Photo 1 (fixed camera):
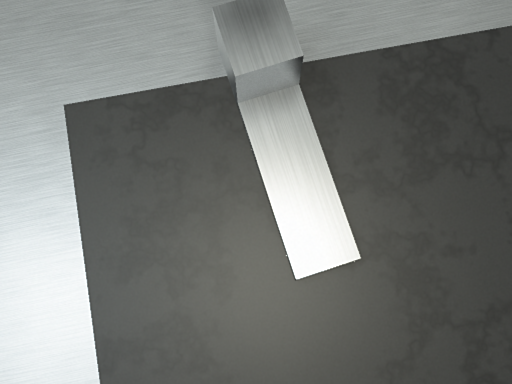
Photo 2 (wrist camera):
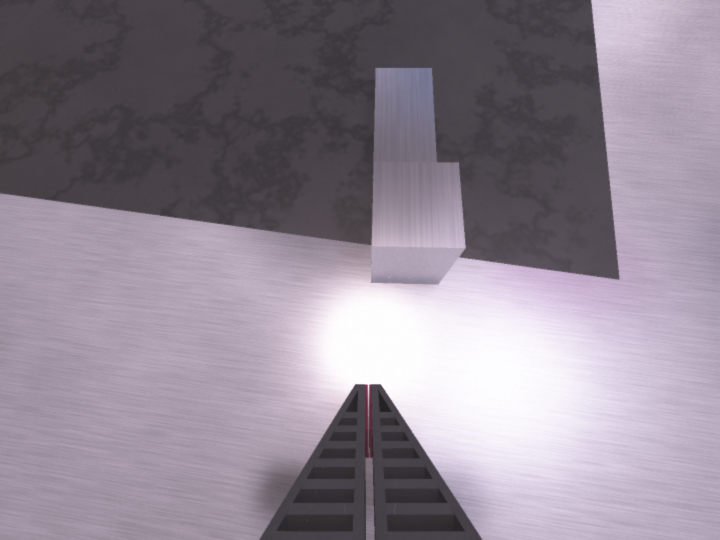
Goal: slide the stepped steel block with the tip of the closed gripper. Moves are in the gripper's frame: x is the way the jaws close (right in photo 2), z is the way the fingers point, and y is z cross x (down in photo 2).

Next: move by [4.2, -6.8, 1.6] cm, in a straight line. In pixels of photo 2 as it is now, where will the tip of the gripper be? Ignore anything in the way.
[480, 216]

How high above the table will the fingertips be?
3.5 cm

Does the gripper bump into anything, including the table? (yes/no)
yes
